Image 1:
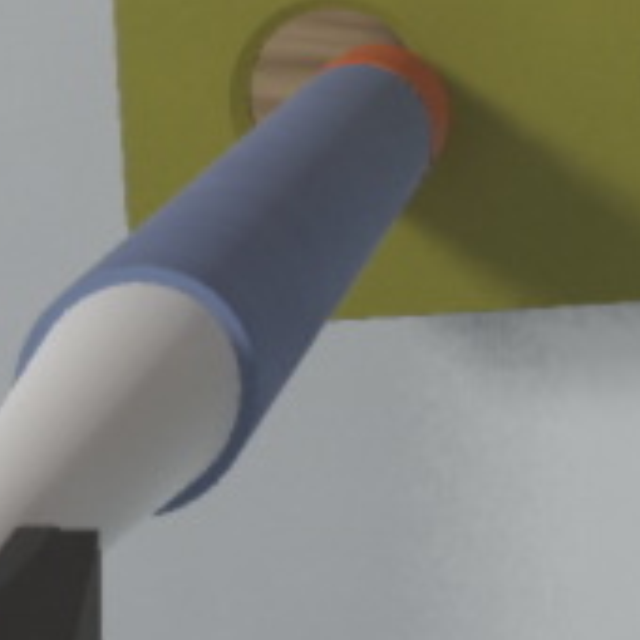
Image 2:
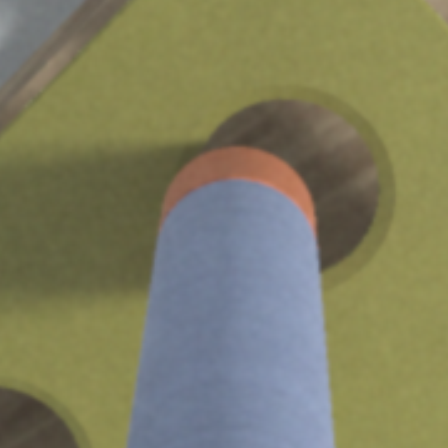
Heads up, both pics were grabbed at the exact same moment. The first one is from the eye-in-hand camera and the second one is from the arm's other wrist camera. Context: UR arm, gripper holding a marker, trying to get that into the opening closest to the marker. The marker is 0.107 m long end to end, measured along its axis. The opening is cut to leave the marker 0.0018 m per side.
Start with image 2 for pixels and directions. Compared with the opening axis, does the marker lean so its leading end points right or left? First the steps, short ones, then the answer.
Leading end at (238, 216)
30 mm back along its center line: (234, 340)
If it were straight, that would be at (214, 318)
The difference has a component of 23.6 px right
At about 11.84 px/mm, that's 23.6 / 11.84 = 2.0 mm
Its back end leans asin(2.0 / 30) = 4° that way, so its leading end points left
Answer: left

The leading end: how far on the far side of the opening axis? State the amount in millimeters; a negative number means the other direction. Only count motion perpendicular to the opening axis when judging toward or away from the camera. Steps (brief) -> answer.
Image 2: leading end at (238, 216), opening at (285, 193)
Image 1: leading end at (378, 114), opening at (332, 98)
Let g be the gap along the axis, d the offset away from image 2's camera, and s the offset to the right in image 2
s ≈ -4.3 mm
In image 2 it looks 3.0 mm out along the axis: 0.28 g + 0.96 d + 0.04 s = 3.0
In image 1 it looks -1.5 mm out along the axis: 0.38 g - 0.9 d - 0.23 s = -1.5
Solving: g = 0.8 mm, d = 3.1 mm
Answer: 3.1

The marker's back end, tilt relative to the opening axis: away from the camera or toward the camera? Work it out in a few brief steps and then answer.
If it were straight, the marker would be seen about 17° from end-on
It's seen about 20° from end-on
Its back end leans 20 - 17 = 3° away from the camera, so its leading end points toward the camera
Answer: away

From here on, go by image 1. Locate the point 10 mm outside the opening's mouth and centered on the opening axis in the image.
(308, 130)

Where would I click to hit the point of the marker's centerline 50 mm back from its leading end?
(234, 277)

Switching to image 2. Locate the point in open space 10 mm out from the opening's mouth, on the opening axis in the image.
(281, 222)

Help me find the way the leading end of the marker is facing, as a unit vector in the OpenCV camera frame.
[-0.05, -0.45, 0.89]

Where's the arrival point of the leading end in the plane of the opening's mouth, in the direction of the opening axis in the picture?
(238, 214)

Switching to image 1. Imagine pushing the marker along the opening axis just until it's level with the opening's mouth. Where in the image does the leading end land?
(379, 112)

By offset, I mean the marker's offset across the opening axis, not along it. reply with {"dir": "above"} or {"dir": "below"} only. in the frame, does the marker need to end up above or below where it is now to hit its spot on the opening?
{"dir": "above"}
